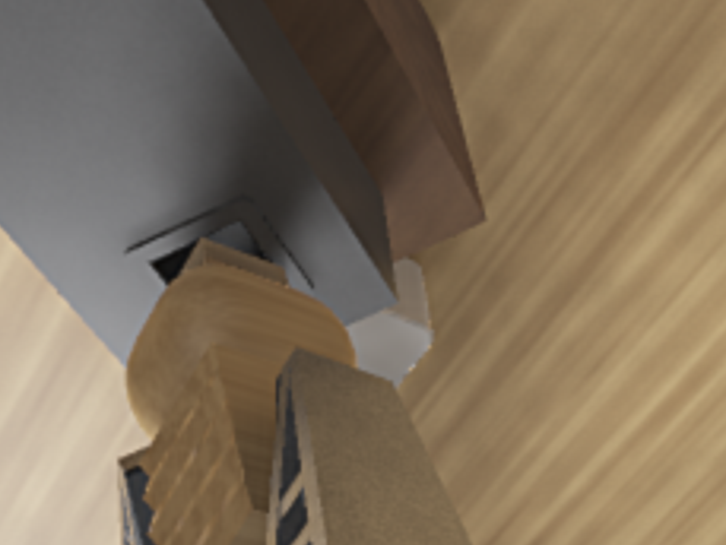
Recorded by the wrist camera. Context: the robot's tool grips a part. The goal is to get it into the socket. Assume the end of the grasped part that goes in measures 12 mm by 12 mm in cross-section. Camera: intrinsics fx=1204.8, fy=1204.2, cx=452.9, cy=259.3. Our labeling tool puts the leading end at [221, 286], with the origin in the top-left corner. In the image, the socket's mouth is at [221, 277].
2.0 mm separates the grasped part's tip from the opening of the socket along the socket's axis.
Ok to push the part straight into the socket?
Not yet. Swing the part's tail end 9 deg to the left and 5 deg away from the viewer, pivoting on its leading end. Twist it 32 deg clockwise, as seen from its tail end. Then push it straight in.
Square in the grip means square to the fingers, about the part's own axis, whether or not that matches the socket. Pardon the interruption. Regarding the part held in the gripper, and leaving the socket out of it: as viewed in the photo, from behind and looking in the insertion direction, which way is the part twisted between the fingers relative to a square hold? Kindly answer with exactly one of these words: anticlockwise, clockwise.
clockwise
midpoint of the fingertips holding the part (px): [281, 461]
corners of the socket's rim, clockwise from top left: [152, 263], [239, 222], [288, 291], [205, 329]
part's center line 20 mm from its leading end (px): [244, 378]
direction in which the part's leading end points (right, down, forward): [-0.29, -0.53, 0.80]
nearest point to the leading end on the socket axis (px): [221, 287]
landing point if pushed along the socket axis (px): [221, 277]
